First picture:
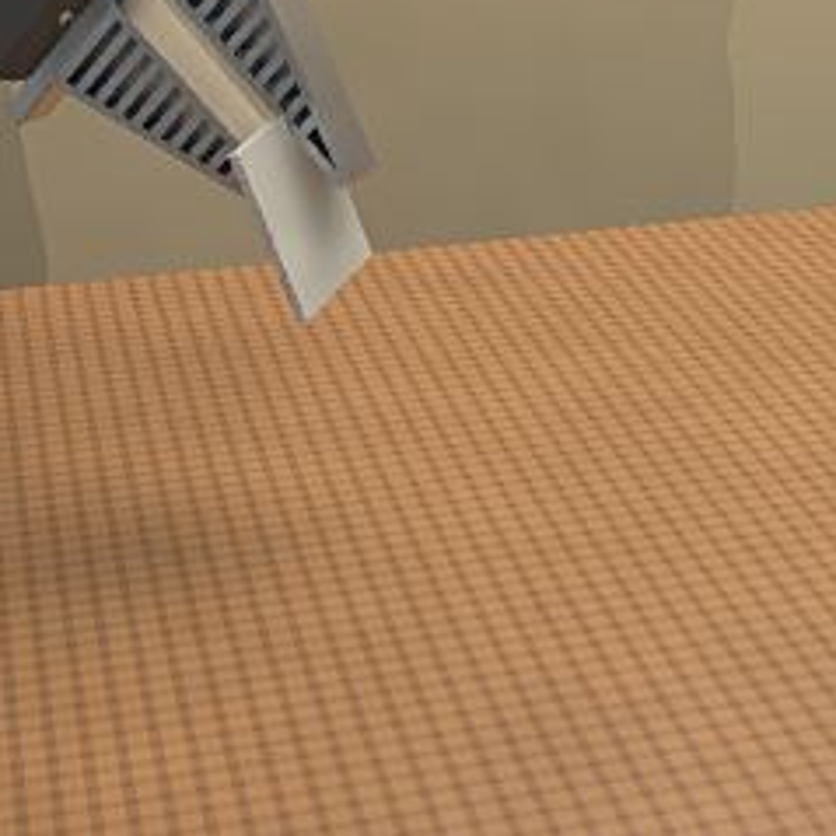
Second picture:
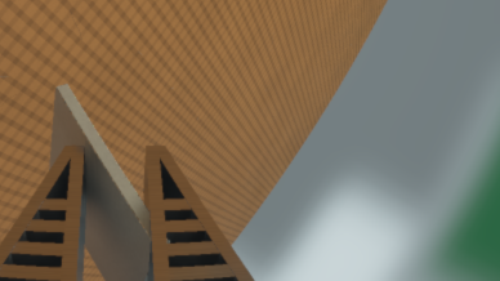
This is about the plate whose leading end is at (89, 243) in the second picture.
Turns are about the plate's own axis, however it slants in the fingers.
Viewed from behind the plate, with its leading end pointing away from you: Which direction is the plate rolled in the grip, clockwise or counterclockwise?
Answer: Counterclockwise
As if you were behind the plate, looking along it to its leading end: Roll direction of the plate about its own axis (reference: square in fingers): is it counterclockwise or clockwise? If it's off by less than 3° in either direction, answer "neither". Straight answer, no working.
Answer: Counterclockwise
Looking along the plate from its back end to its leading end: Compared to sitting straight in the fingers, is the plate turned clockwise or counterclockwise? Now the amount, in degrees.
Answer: 29° counterclockwise
